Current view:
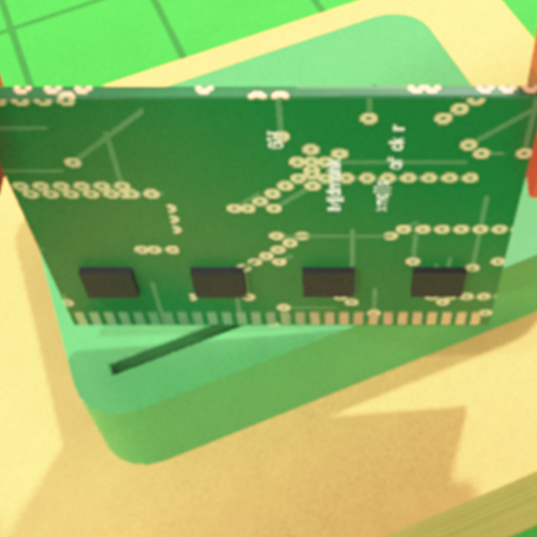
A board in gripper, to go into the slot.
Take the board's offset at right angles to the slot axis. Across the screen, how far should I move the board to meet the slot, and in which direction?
4 mm to the right
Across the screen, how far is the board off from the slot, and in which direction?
4 mm to the left
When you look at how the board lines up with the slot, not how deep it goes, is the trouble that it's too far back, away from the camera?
No
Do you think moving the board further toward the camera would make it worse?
Yes
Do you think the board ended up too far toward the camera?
Yes
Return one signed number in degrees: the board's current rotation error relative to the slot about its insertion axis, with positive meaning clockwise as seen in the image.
22
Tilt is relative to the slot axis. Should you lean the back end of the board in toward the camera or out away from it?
away
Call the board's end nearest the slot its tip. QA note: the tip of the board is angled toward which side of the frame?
Left
